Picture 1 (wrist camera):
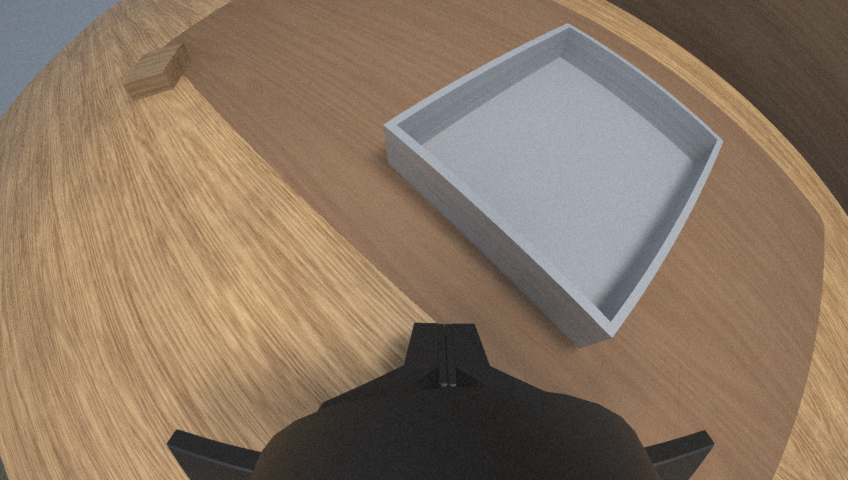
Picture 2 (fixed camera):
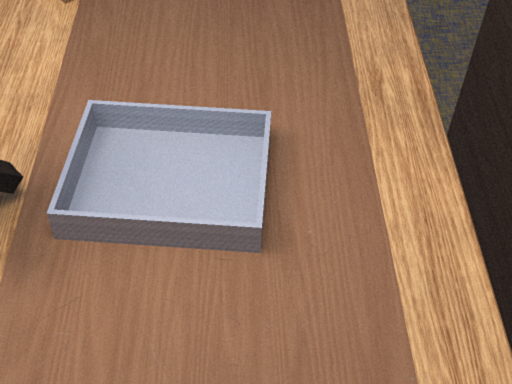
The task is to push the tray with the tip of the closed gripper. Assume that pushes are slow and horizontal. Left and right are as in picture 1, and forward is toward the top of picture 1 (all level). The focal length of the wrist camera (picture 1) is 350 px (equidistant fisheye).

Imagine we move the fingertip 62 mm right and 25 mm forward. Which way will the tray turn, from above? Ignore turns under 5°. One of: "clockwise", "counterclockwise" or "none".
counterclockwise
